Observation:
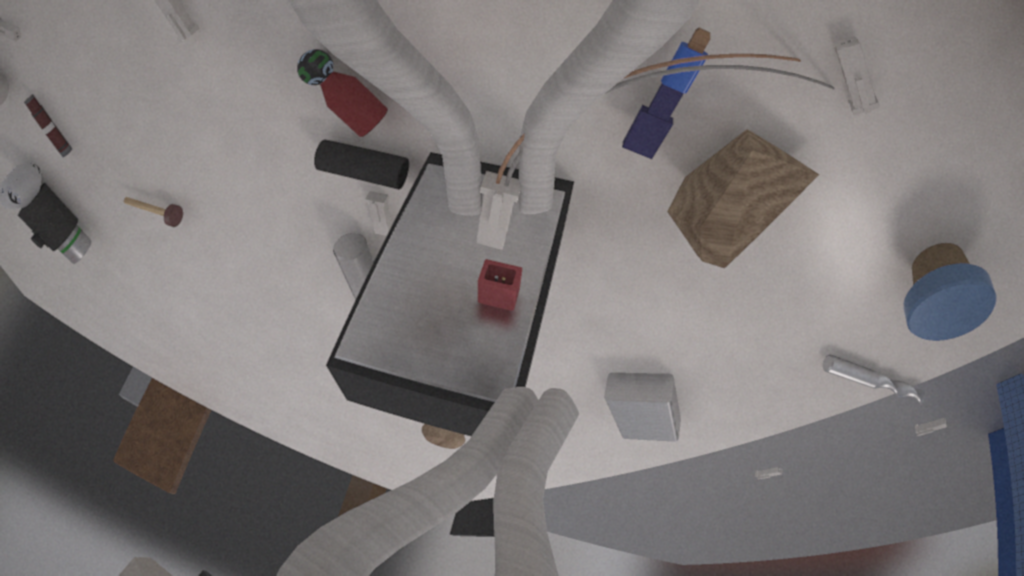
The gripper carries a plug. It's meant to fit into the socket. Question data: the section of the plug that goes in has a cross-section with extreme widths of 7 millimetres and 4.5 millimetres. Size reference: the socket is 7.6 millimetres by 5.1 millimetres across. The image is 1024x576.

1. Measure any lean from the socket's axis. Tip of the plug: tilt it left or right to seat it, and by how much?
Right by 5°
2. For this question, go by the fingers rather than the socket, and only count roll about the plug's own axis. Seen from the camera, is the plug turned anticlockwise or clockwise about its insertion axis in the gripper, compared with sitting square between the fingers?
Clockwise
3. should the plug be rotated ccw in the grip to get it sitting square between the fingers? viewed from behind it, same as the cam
yes
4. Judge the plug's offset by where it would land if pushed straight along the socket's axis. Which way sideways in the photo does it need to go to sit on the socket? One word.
right
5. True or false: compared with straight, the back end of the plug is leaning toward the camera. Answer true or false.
true
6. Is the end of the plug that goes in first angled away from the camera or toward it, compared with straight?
away
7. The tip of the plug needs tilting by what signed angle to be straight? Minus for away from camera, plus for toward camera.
+3°
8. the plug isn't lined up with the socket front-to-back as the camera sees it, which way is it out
back, away from the camera
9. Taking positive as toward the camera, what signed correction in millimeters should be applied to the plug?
+5.4 mm
